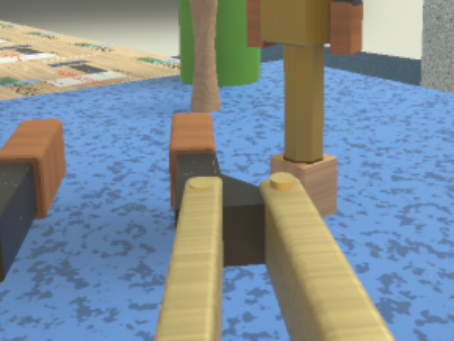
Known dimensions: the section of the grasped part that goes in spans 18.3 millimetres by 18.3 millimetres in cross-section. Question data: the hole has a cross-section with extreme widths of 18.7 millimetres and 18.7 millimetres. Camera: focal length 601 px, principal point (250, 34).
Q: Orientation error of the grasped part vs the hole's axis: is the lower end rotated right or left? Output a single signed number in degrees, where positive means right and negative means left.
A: 0
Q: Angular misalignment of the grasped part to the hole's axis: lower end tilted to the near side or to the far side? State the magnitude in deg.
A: 0 deg
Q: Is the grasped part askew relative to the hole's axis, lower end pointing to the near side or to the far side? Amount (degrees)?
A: 0 deg
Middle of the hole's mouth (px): (303, 156)
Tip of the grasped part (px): (303, 156)
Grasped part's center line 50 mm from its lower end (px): (303, 52)
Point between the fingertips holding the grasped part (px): (302, 48)
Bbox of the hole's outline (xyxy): [283, 150, 323, 163]
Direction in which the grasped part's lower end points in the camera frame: [0.01, 0.99, 0.14]
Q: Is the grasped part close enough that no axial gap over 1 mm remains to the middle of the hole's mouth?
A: Yes
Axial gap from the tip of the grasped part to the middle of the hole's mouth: 0.2 mm
